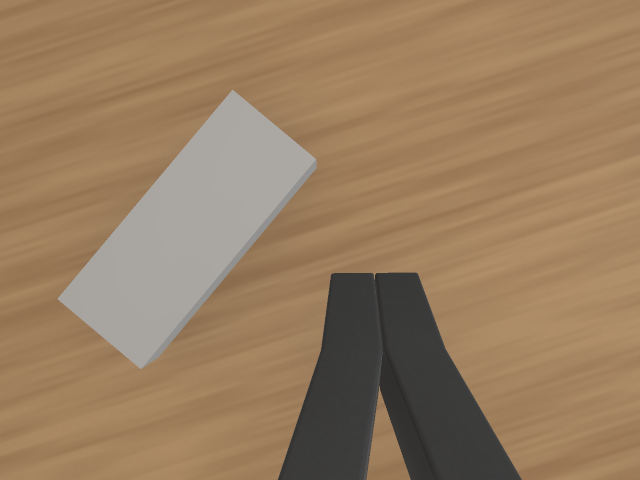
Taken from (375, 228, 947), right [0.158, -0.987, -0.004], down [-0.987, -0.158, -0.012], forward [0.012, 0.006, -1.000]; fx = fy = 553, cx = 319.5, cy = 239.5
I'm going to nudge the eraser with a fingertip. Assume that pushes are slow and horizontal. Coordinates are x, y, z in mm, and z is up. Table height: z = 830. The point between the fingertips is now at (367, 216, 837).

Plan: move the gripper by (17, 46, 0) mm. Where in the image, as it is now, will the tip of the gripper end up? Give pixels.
(156, 174)

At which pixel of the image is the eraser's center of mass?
(193, 229)

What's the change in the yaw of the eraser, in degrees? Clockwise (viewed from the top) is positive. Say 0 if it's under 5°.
-34

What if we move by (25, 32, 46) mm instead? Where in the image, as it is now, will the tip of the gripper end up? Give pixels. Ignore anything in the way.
(173, 73)
